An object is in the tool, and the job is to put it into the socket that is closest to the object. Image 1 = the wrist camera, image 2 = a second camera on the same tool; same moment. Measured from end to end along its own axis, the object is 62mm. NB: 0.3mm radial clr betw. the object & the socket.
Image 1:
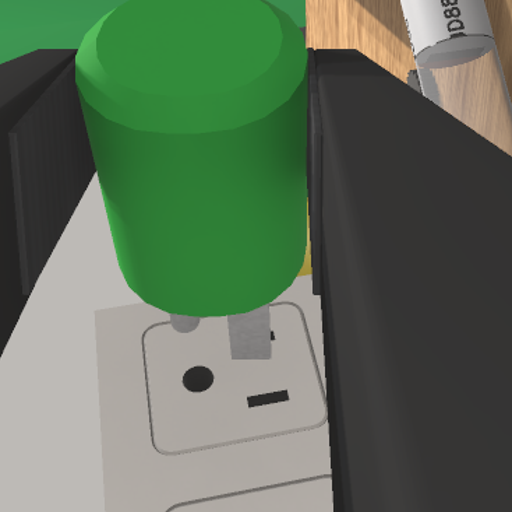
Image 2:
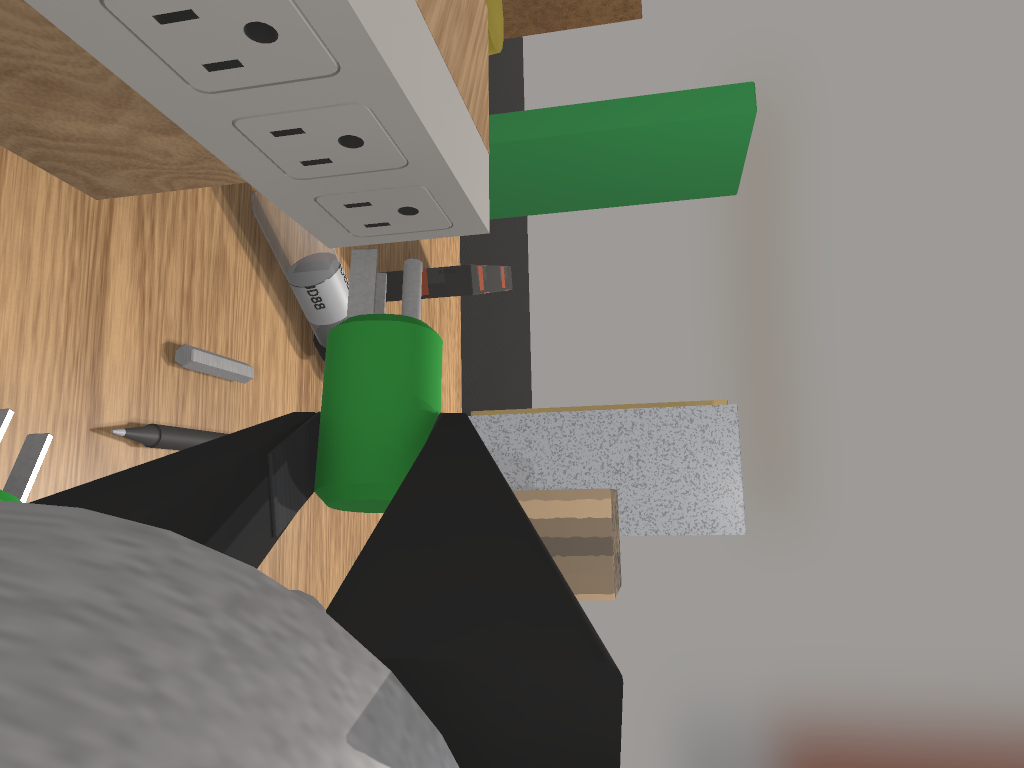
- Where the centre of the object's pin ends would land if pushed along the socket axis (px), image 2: (391, 214)
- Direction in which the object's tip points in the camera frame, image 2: [0.00, -0.95, 0.32]
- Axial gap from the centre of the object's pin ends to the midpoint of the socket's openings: 12.8 mm

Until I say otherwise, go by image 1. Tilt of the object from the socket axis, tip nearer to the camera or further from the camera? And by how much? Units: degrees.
8 degrees further
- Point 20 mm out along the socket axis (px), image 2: (385, 287)
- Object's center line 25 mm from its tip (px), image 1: (211, 229)
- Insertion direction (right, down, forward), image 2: [-0.01, -0.98, 0.19]

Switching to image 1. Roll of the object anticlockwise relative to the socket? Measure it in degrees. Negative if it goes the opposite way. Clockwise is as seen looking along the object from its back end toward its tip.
-11

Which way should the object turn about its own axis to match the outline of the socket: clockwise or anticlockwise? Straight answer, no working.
Anticlockwise
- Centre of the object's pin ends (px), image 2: (390, 261)
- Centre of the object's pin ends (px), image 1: (221, 321)

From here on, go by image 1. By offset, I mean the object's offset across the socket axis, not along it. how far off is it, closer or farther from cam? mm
farther, 0.8 mm

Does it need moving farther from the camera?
No.
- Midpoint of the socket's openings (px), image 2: (386, 213)
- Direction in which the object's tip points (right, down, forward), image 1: [0.01, 0.70, 0.72]
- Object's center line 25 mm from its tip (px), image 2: (385, 353)
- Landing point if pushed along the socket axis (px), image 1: (226, 369)
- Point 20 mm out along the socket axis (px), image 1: (224, 295)
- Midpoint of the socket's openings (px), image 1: (232, 372)

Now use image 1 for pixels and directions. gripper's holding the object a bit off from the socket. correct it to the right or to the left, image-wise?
to the right

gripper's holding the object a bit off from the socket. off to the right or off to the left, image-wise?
to the left
